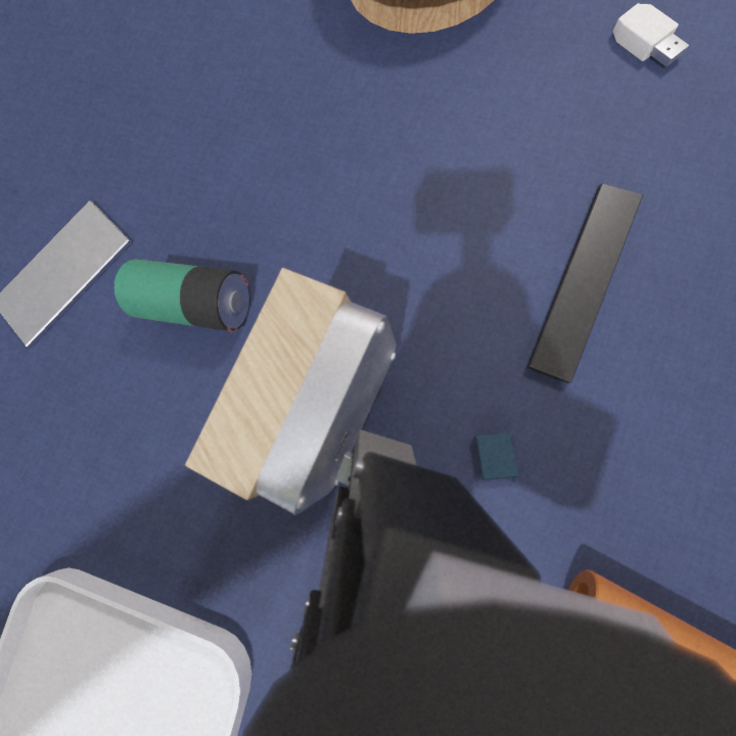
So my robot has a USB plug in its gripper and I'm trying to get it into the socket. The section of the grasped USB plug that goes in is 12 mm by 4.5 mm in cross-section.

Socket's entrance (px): [341, 447]
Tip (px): [341, 465]
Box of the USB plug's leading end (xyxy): [335, 450, 347, 479]
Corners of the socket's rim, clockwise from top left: [346, 433], [348, 433], [336, 460], [333, 461]
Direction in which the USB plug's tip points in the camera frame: [-0.90, -0.37, 0.21]
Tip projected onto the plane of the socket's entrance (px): [334, 461]
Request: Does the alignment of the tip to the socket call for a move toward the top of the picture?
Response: Yes
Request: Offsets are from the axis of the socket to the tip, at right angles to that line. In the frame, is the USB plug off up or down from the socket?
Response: down
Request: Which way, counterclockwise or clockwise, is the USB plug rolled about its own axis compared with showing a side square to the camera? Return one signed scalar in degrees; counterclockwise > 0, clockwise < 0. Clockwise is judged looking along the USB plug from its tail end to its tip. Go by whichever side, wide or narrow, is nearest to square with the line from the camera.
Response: 32.2
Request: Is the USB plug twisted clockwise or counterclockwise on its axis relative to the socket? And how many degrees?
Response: 22.1° counterclockwise
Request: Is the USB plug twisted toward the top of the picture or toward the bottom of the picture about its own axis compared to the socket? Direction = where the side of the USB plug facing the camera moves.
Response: Down
